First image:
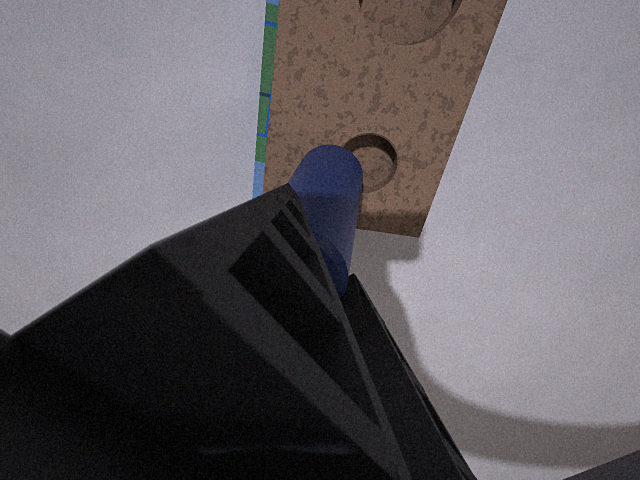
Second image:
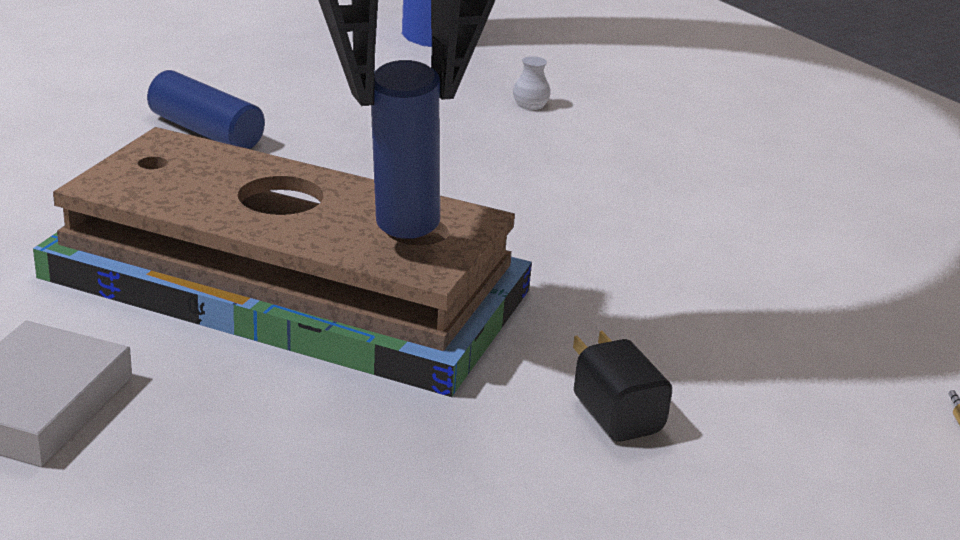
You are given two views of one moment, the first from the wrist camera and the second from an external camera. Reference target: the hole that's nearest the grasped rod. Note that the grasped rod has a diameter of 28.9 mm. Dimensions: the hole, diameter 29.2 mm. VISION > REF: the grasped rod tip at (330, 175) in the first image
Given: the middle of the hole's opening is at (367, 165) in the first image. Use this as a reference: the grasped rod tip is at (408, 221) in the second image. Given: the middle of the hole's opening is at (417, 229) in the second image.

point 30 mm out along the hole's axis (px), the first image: (376, 192)
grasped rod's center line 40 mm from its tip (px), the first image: (315, 216)
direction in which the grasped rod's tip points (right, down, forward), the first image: [0.16, -0.51, 0.85]
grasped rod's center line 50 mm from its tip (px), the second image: (405, 127)
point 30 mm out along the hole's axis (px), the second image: (420, 170)
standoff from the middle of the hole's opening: 12.8 mm
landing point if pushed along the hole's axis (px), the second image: (407, 246)
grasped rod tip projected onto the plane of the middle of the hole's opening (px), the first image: (329, 165)
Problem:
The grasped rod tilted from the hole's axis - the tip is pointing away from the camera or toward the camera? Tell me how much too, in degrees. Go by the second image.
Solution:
away, 8.9°
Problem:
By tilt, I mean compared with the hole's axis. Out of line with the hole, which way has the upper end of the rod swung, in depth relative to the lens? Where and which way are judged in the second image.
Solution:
Toward the lens
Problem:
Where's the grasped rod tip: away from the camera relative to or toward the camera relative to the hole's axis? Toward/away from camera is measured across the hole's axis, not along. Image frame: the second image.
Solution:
toward
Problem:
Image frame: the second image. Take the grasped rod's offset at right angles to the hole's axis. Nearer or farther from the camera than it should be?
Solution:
nearer
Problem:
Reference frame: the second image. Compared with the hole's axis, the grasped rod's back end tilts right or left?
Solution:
left
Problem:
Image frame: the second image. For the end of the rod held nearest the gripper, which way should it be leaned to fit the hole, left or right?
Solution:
right
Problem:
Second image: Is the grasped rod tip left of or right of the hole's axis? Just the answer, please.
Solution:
left
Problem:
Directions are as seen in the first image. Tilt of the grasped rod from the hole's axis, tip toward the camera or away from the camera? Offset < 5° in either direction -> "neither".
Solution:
neither
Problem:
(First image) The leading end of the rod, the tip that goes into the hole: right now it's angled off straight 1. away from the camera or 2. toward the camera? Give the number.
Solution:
1
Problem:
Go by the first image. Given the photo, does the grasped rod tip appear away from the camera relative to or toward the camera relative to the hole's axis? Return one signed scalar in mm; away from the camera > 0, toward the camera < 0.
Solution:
-4.5
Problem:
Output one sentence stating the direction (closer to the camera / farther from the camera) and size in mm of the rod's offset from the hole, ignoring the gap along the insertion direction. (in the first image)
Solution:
The rod is 4.5 mm closer to the camera.
